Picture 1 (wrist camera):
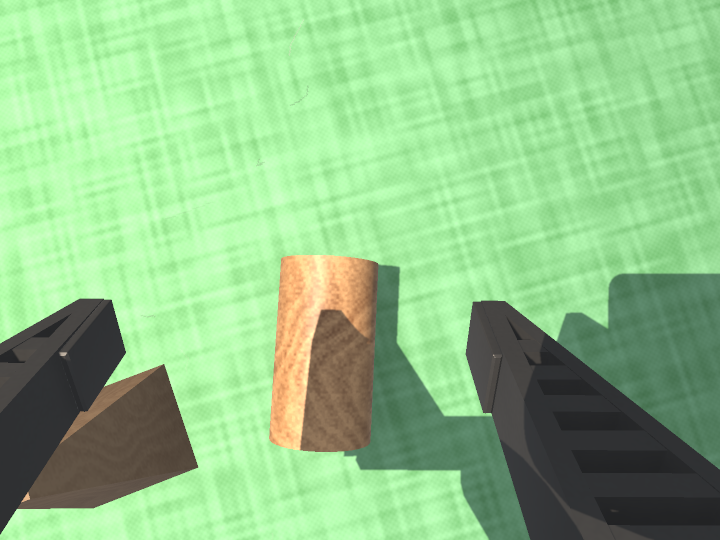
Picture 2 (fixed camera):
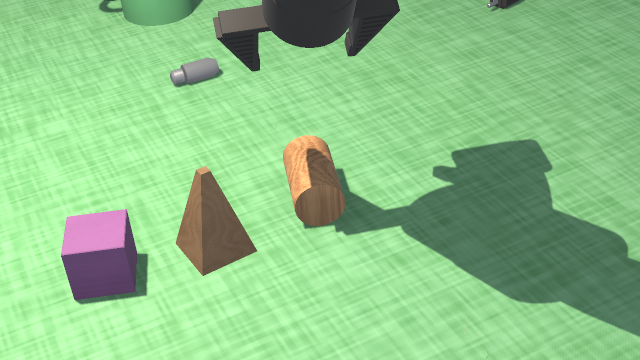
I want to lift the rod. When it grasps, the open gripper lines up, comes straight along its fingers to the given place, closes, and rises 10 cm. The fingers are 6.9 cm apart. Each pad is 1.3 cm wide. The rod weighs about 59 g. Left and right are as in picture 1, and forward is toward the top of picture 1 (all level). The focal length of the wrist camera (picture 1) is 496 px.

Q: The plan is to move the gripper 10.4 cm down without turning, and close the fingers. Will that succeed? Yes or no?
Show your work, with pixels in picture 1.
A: Open fingertips: [240, 325] and [410, 326]
Their height above the table: 2.8 cm
Way in: clear.
The fingers overlap it by 2.0 cm from their tips.
Width at the pads: 3.9 cm
Once gripped, the pads press on it about 15° from head-on.
Weight: about 59 g
Center of mass: [325, 348]
The pads can hold that.
Answer: Yes
